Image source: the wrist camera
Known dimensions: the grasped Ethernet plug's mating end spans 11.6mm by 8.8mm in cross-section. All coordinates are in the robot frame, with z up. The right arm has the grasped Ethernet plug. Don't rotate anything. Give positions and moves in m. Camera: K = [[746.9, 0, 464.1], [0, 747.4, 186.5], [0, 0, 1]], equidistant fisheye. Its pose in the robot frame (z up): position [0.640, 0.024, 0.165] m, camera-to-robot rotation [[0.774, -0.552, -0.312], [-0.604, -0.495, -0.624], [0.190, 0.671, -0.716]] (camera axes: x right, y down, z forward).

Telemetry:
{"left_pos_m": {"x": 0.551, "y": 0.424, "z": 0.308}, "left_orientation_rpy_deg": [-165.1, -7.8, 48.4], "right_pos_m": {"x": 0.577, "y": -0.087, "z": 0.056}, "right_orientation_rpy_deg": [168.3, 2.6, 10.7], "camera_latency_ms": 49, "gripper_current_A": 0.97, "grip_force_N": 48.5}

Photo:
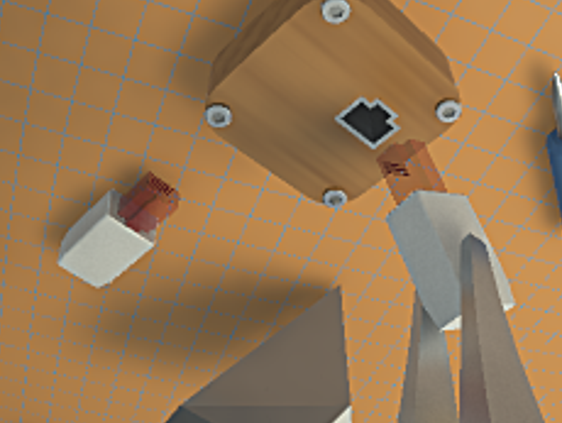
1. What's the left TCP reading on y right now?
0.424 m

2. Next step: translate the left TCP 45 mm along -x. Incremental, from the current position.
{"x": -0.045, "y": 0.000, "z": 0.000}

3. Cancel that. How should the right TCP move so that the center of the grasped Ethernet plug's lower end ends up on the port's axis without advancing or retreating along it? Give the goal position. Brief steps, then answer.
Now at {"x": 0.577, "y": -0.087, "z": 0.056}
Move by {"x": -0.005, "y": 0.005, "z": 0.000}
x: 0.577 - 0.005 = 0.572
y: -0.087 + 0.005 = -0.082
z: 0.056 + 0.000 = 0.056
Final answer: {"x": 0.572, "y": -0.082, "z": 0.056}
